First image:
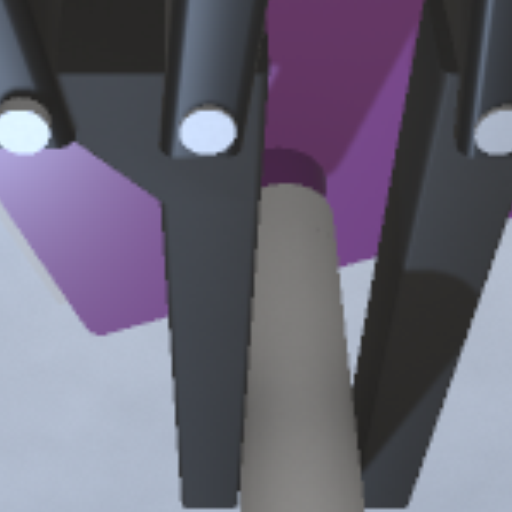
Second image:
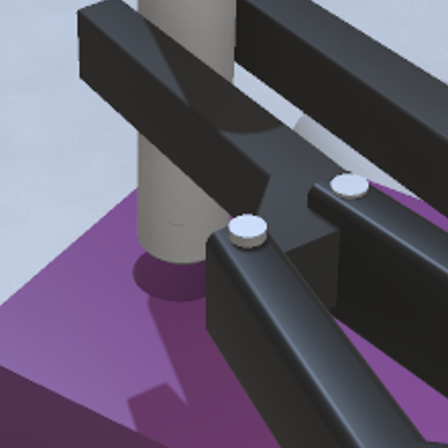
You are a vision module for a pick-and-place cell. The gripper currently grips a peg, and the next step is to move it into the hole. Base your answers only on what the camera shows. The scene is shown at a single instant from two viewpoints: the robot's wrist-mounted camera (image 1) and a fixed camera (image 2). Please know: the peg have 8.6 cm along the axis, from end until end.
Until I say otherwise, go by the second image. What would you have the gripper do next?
Shift the peg 1.5 mm away from the camera. Then slide it straight in.
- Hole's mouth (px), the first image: (275, 189)
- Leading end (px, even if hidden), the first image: (281, 213)
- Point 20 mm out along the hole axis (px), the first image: (282, 288)
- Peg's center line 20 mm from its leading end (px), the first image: (289, 318)
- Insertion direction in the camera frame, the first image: [0.00, -0.79, 0.62]
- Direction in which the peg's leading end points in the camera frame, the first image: [0.00, -0.79, 0.61]
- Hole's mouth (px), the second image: (179, 272)
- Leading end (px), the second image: (182, 244)
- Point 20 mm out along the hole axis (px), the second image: (180, 172)
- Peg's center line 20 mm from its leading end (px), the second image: (184, 141)
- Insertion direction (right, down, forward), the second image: [0.09, 0.77, 0.63]
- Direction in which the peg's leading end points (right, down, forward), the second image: [0.09, 0.77, 0.63]
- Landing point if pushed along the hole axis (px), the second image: (182, 278)
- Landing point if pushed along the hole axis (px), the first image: (279, 180)
